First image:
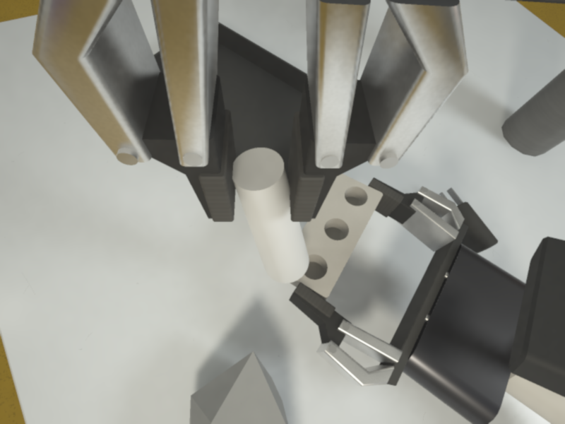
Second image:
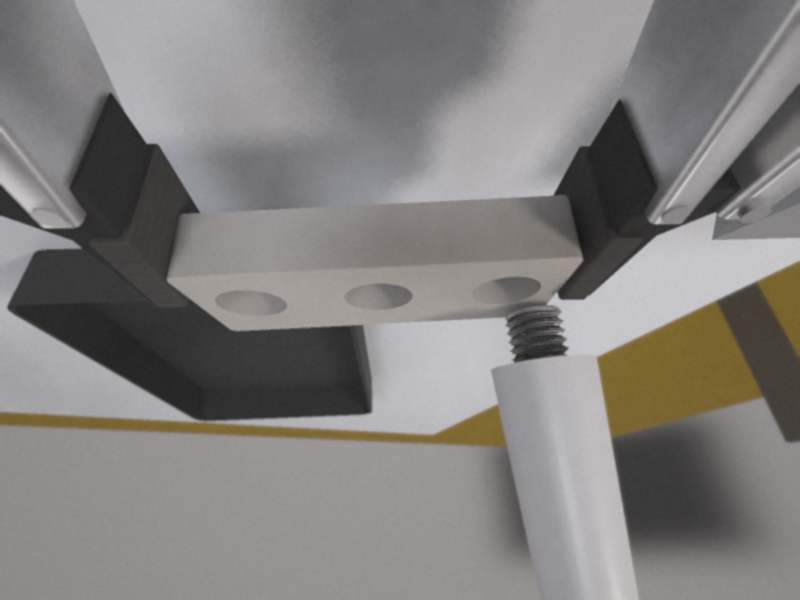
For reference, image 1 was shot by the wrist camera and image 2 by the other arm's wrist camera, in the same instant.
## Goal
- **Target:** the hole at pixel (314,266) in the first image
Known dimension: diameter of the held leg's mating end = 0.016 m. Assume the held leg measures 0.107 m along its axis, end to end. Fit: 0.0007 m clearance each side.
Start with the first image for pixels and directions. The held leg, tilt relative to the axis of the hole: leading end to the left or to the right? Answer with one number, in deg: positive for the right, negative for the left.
7
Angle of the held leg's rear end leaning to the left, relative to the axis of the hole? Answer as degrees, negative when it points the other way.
7
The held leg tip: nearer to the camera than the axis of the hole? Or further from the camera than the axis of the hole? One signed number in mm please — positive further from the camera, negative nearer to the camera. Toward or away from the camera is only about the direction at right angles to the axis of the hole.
-5
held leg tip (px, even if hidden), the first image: [288, 268]
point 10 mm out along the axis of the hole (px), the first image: [315, 261]
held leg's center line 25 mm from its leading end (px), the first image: [284, 254]
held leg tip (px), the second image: [531, 312]
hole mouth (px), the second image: [505, 291]
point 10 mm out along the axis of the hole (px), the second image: [511, 328]
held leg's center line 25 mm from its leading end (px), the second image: [549, 401]
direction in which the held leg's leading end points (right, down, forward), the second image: [-0.10, -0.96, 0.27]
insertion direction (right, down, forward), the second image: [-0.05, -0.93, 0.37]
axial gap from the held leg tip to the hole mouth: 1 mm
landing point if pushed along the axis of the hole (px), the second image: [531, 308]
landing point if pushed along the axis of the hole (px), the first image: [288, 268]
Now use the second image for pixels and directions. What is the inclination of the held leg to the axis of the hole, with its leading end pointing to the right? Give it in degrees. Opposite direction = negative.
-1
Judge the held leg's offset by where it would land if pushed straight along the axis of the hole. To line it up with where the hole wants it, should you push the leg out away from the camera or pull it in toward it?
Pull in
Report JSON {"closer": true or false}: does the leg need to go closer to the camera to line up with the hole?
{"closer": true}
